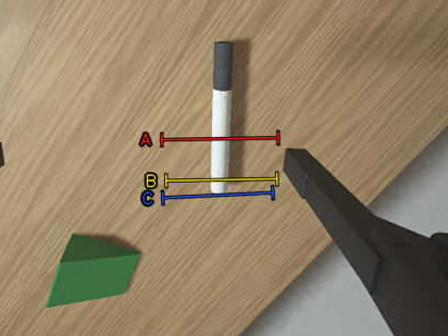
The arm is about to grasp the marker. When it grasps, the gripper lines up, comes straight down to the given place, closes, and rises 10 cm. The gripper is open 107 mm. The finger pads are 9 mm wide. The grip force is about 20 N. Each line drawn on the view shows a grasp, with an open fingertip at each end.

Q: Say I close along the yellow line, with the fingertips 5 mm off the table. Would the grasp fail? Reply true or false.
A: false
